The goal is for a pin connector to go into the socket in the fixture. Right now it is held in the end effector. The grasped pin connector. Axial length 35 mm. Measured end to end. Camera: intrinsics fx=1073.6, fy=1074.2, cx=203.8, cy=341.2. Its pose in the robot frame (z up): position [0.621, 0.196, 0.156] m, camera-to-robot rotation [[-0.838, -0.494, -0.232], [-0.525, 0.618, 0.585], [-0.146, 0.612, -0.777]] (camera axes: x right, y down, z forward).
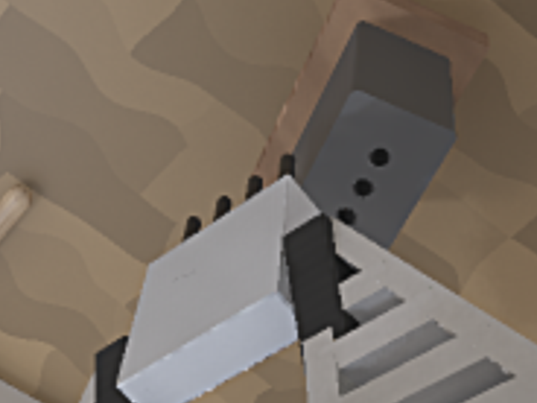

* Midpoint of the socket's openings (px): (354, 203)
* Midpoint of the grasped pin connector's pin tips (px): (239, 192)
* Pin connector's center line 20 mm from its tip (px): (225, 279)
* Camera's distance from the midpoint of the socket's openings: 14.9 cm
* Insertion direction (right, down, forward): [0.15, -0.61, 0.78]
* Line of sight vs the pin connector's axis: 30°
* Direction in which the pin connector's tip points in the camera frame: [0.11, -0.60, 0.79]
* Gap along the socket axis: 9.4 mm
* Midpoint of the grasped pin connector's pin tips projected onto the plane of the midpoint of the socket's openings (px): (248, 157)
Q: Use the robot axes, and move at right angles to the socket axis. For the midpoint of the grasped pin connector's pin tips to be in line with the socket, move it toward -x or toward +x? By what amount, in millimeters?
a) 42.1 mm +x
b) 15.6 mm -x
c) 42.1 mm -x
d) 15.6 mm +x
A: b
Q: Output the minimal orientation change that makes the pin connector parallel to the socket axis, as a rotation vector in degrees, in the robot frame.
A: [-2, 1, 0]
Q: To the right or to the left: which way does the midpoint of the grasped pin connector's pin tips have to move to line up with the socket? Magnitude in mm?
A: 15.1 mm right
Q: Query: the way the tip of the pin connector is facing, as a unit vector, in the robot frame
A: [0.02, 0.03, -1.00]
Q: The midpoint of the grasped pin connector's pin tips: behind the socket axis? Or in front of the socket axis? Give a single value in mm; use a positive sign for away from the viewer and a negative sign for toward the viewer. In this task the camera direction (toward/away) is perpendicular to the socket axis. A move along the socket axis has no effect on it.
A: -4.8
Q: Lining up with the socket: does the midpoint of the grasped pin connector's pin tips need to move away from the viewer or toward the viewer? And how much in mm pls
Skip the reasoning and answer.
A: 4.8 mm away
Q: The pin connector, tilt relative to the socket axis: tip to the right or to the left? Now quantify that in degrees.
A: 2° left
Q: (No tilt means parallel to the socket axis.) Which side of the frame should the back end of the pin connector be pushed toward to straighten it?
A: Left
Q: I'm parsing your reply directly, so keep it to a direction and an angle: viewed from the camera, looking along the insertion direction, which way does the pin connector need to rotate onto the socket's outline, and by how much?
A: counterclockwise 29°
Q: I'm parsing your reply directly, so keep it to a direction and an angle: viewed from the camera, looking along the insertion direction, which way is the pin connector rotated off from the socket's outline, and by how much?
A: clockwise 29°
